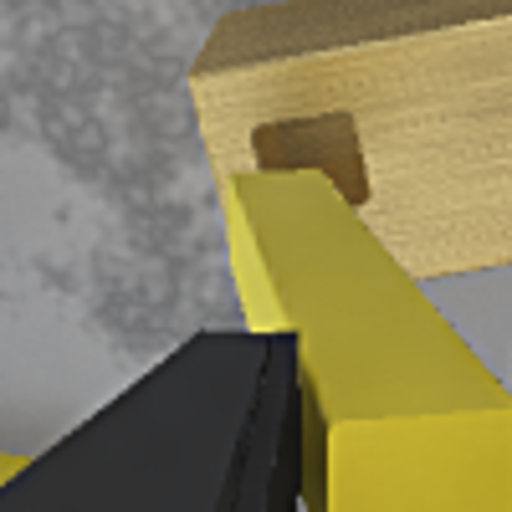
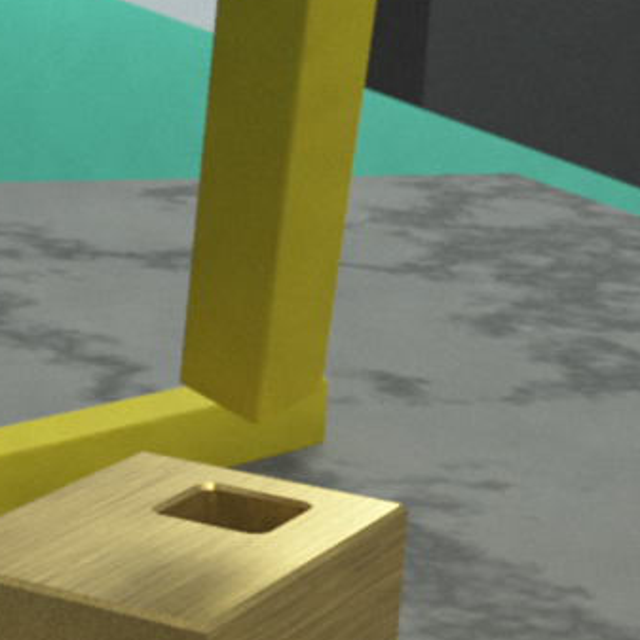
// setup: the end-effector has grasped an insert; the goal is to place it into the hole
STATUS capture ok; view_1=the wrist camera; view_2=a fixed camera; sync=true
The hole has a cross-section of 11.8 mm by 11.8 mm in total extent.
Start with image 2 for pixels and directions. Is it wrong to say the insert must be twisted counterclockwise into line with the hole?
No

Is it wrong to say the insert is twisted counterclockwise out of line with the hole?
Yes

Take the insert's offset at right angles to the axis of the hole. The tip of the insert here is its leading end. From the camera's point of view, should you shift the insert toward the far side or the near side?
The near side

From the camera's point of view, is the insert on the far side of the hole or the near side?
The far side

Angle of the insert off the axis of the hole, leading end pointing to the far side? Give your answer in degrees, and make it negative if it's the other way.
18

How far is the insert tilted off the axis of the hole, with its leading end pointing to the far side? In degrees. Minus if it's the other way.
18

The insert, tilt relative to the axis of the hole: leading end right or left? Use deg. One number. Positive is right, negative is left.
-3

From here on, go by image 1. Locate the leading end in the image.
[277, 217]

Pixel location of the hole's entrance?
[312, 167]

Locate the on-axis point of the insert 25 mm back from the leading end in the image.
[306, 274]

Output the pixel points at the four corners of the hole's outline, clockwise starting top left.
[251, 129], [352, 112], [373, 204], [275, 220]

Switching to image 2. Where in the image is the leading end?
[250, 384]

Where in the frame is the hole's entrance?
[232, 507]

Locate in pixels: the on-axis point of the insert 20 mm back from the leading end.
[272, 204]

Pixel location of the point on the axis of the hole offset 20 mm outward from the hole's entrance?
[244, 309]

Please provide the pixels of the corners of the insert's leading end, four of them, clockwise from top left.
[175, 380], [245, 344], [325, 387], [255, 425]

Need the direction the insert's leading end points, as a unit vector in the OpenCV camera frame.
[-0.05, 0.83, 0.56]

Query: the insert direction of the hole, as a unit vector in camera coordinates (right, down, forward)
[-0.04, 0.96, 0.27]

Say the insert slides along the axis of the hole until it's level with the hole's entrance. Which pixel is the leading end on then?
[243, 499]

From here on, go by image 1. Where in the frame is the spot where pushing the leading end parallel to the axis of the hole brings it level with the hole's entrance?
[288, 174]
